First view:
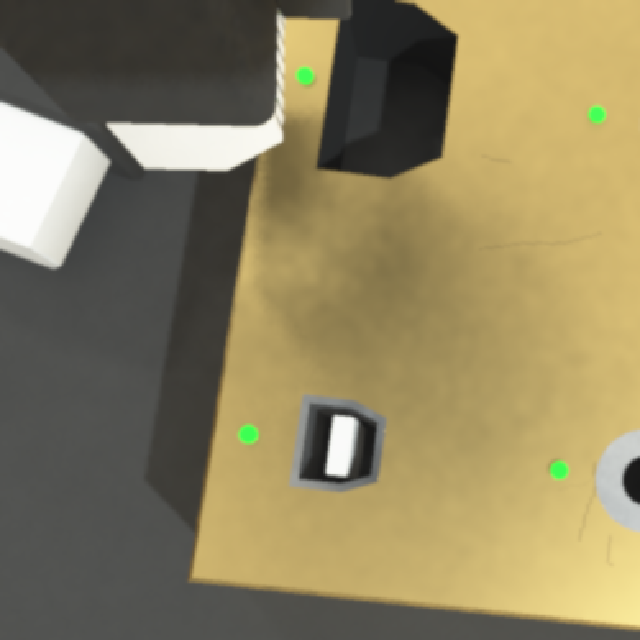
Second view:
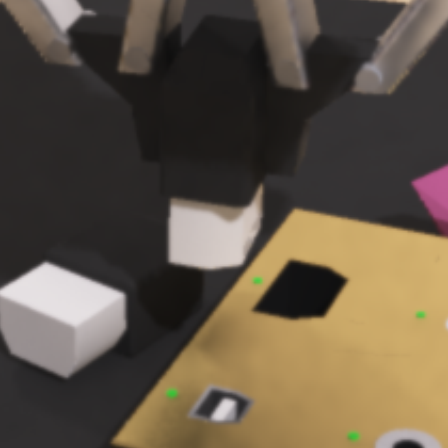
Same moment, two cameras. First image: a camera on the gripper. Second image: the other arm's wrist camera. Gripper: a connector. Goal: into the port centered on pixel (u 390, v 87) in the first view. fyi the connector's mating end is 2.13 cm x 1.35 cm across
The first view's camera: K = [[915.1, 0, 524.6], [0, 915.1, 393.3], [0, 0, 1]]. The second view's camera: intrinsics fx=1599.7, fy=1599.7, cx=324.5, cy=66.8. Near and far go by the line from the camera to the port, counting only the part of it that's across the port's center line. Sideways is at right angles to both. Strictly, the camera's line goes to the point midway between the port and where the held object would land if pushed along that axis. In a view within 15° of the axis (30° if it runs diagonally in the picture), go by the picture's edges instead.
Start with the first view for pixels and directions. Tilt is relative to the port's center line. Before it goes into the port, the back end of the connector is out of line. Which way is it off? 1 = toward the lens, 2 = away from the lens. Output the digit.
1
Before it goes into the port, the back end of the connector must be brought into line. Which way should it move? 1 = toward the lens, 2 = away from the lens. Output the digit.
2
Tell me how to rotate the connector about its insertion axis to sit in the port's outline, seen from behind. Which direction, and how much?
Clockwise, 7 degrees
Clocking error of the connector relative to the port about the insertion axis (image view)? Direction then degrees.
CCW 7 deg
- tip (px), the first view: (217,70)
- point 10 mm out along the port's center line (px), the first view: (382,43)
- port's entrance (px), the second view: (303,291)
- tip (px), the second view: (218,240)
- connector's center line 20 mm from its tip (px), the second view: (220,151)
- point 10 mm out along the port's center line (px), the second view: (305,247)
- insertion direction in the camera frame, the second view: [-0.03, 0.92, 0.39]
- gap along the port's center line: 11 mm
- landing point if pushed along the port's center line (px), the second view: (217,290)
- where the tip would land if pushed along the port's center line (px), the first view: (243,118)
